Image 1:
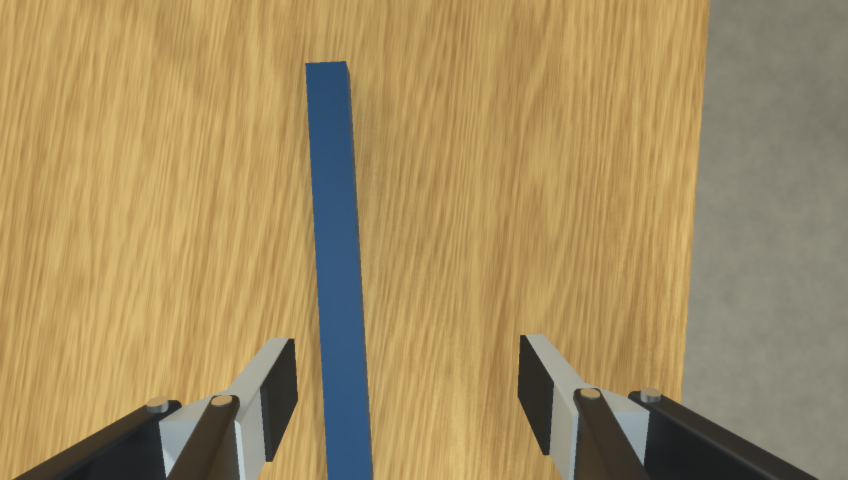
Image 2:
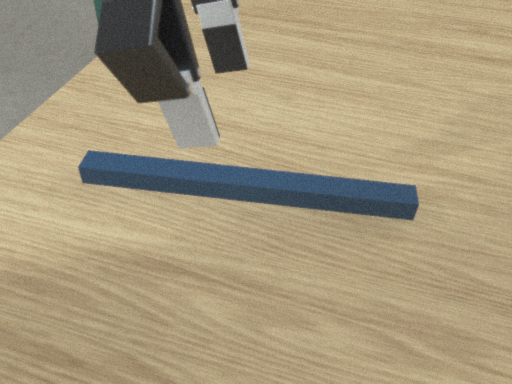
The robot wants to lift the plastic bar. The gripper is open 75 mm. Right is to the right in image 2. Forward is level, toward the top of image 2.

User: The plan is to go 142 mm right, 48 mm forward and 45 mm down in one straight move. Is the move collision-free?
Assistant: Yes.
